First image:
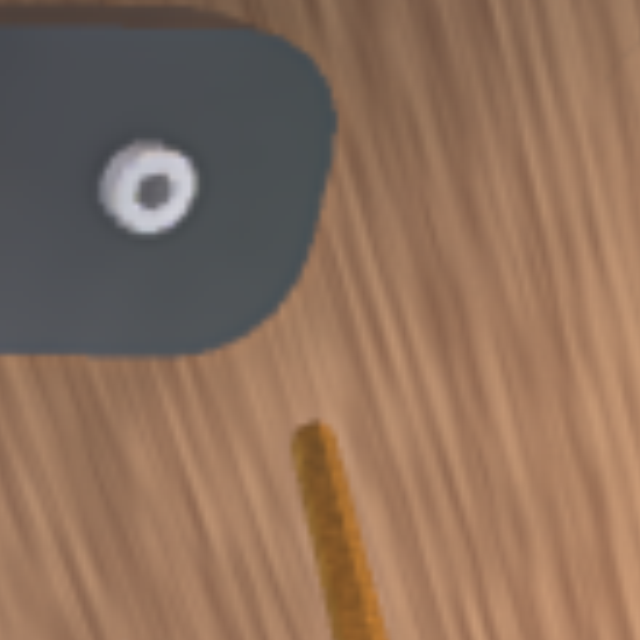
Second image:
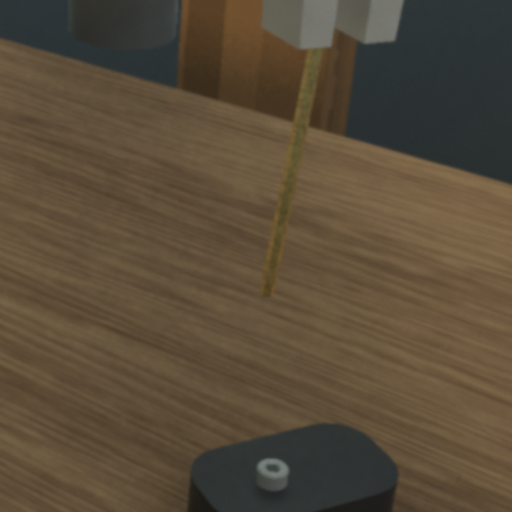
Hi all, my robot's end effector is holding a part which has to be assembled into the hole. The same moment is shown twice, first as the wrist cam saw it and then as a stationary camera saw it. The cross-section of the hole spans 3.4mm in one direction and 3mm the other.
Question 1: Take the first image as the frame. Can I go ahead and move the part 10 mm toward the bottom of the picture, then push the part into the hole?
Not yet. That move goes the wrong way. Swing the part's back end 13.1° to the right and 10.3° toward the top of the picture, pivoting on its tip. Move the part 10 mm toward the top of the picture. Then guide it straight in.
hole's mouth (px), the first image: [155, 192]
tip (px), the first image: [312, 437]
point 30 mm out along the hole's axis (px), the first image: [288, 277]
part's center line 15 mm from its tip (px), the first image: [336, 539]
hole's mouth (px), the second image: [273, 467]
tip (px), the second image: [266, 295]
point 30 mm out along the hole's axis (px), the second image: [286, 352]
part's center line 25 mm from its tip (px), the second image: [289, 181]
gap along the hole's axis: 39 mm
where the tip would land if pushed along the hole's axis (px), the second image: [250, 443]
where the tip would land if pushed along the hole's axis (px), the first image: [139, 302]

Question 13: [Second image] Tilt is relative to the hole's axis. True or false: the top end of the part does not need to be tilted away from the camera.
True

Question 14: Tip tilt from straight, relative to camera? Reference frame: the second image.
16.1° toward the camera.
